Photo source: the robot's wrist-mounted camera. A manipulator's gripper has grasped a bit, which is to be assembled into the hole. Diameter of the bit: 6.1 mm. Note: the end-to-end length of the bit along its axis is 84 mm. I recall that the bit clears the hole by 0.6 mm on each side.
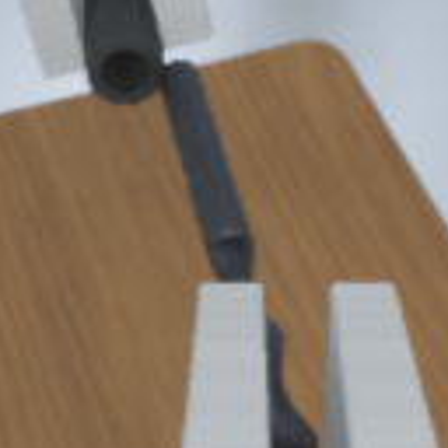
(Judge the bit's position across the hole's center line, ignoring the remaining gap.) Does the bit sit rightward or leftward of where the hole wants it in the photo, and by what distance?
Rightward, 7 mm
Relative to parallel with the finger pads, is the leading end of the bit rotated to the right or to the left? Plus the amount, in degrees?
left, 11.3°
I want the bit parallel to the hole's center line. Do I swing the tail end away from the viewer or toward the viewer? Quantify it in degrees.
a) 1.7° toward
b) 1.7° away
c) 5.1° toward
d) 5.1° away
c
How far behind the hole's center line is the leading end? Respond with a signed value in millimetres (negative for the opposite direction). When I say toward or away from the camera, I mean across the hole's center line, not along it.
1
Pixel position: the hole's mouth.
(125, 72)
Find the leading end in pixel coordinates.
(177, 74)
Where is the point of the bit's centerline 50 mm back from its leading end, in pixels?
(252, 320)
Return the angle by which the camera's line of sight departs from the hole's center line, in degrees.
30.5°
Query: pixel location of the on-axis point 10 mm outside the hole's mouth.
(127, 109)
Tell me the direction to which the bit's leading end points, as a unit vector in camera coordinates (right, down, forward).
[-0.19, -0.64, 0.75]
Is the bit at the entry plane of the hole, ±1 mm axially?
yes
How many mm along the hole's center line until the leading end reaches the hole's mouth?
0 mm
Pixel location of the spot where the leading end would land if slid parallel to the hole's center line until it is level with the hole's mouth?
(177, 72)
